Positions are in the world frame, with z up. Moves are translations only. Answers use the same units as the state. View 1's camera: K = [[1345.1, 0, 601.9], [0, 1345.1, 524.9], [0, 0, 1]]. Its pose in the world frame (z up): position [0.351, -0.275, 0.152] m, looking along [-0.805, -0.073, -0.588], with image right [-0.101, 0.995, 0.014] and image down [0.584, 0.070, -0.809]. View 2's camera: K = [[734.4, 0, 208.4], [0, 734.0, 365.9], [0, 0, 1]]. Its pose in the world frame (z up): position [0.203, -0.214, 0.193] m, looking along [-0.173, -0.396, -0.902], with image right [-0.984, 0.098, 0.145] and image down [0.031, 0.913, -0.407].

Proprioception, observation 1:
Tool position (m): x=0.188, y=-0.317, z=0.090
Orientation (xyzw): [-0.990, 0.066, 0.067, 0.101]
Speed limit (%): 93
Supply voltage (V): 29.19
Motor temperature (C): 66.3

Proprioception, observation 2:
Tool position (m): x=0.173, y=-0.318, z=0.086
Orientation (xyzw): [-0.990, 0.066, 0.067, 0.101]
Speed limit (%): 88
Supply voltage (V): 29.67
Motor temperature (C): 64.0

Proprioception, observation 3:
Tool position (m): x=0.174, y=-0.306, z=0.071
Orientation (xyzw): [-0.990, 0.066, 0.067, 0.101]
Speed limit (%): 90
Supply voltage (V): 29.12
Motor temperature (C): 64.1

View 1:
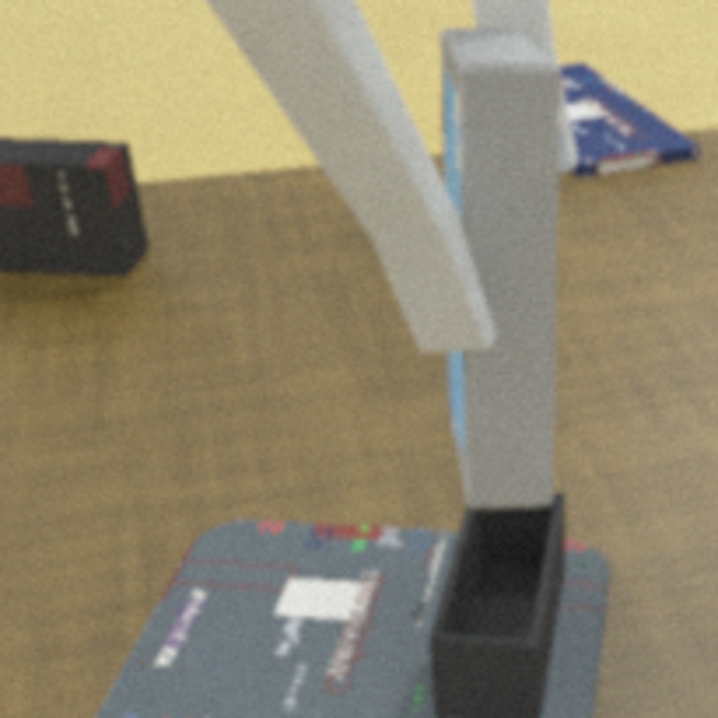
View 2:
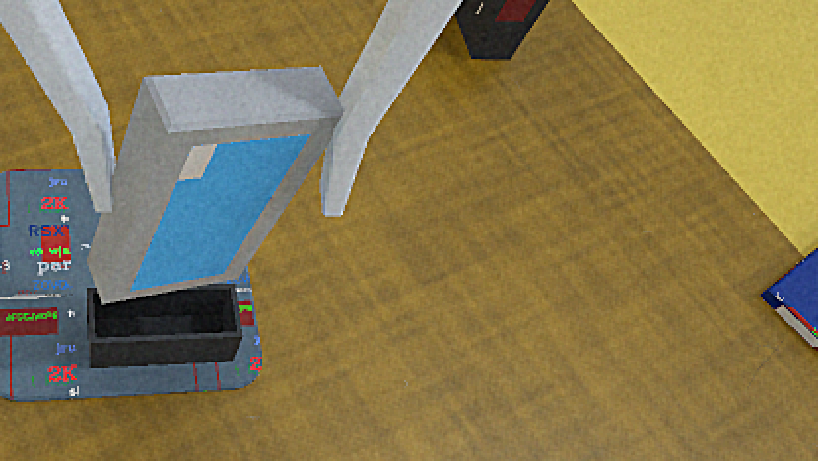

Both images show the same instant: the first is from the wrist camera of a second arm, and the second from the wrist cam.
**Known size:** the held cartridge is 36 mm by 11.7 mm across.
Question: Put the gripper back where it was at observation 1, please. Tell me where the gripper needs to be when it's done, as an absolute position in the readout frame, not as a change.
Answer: x=0.188, y=-0.317, z=0.090
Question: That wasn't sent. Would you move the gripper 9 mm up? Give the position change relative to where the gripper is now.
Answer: x=0.000, y=0.000, z=0.009
